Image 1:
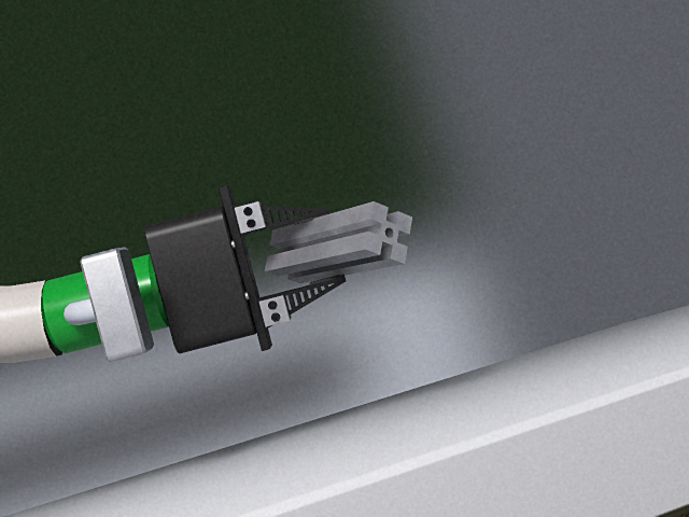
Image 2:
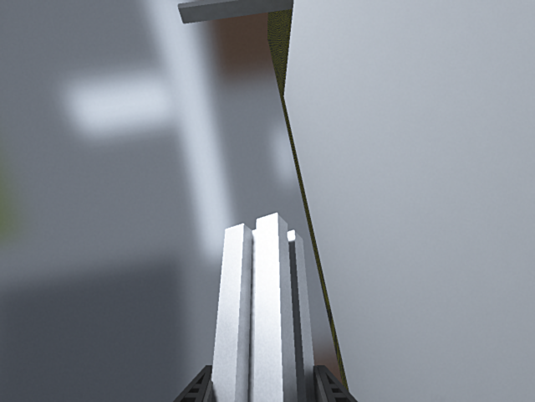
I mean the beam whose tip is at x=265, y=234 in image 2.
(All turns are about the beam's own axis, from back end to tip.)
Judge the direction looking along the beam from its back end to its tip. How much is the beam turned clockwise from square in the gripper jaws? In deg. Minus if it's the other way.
-29.9
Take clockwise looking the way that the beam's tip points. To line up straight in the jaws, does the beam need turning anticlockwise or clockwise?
Clockwise
